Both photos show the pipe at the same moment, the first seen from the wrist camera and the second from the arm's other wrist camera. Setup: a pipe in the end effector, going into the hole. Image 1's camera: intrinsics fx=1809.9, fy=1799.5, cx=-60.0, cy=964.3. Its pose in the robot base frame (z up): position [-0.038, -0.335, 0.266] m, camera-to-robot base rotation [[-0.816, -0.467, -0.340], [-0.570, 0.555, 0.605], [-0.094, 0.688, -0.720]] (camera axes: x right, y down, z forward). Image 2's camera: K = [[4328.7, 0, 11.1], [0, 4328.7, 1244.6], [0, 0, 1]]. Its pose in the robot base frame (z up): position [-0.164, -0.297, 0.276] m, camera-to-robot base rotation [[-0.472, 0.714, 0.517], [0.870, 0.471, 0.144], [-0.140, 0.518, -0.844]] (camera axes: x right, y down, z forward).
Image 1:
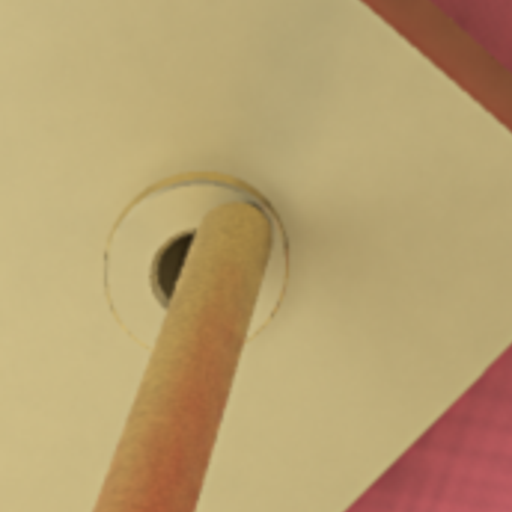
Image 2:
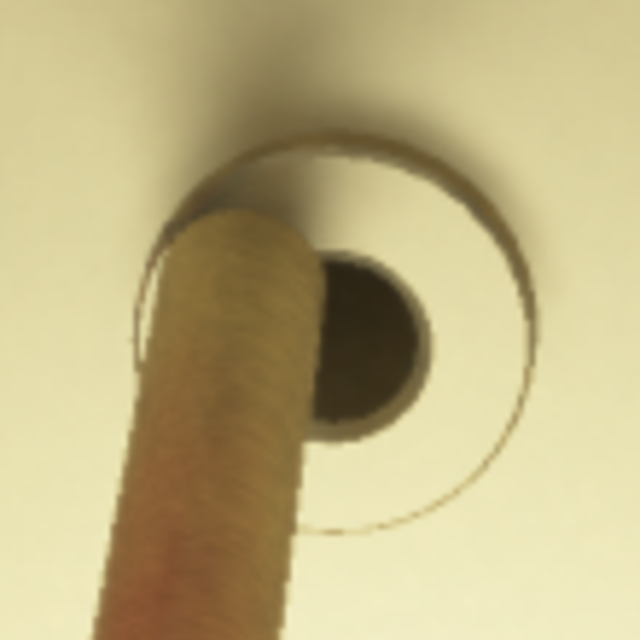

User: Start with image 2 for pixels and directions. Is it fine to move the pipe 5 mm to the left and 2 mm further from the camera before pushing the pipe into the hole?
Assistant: No. That move goes the wrong way. Tilt the pipe's back end 3° to the left and 8° nearer to the camera, pivoting on its tip. Shift the pipe 5 mm to the right and 2 mm further from the camera. Then slide it straight in.
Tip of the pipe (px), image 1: (234, 240)
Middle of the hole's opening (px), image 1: (195, 274)
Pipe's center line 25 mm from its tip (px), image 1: (200, 343)
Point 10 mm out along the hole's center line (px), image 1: (196, 313)
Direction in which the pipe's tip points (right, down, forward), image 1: [0.24, -0.68, 0.70]
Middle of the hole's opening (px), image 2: (331, 347)
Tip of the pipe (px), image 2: (241, 286)
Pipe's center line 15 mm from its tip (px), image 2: (217, 440)
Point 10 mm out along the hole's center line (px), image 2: (315, 420)
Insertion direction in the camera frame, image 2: [0.14, -0.52, 0.84]
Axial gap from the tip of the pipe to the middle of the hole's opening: 1 mm
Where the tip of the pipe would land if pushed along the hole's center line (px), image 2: (243, 281)
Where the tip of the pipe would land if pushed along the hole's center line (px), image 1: (234, 238)
